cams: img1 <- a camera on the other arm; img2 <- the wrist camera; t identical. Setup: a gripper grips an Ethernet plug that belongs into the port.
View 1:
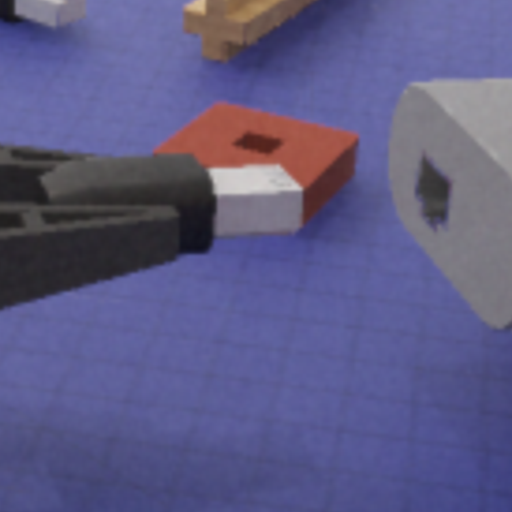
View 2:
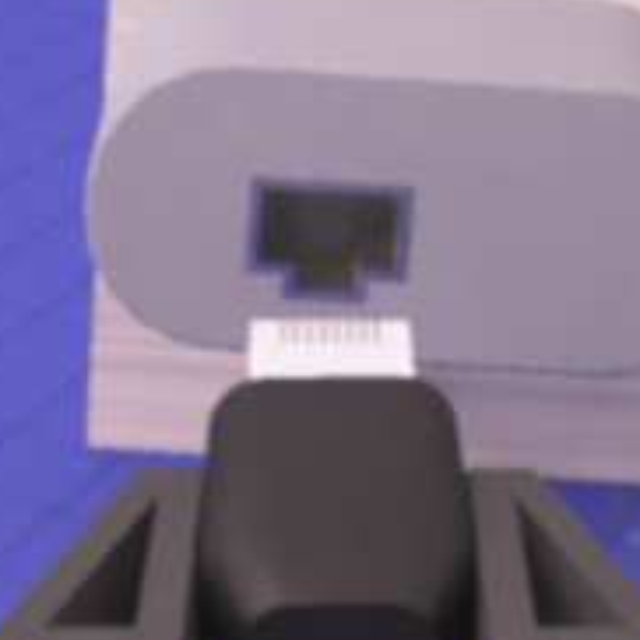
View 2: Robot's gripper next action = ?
Turn the Ethernet plug 4° clockwise, as seen from its back end. Then guide it straight in.
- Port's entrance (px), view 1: (433, 188)
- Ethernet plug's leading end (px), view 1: (290, 196)
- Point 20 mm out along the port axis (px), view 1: (319, 195)
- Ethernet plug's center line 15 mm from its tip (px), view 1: (200, 202)
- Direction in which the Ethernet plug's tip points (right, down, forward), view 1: [0.95, -0.07, 0.31]
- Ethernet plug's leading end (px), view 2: (329, 360)
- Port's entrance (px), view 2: (329, 229)
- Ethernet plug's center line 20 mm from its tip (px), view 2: (334, 495)
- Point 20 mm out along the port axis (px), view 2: (328, 332)
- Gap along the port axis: 24.9 mm
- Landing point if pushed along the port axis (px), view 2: (330, 229)
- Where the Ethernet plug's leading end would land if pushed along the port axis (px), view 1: (433, 188)
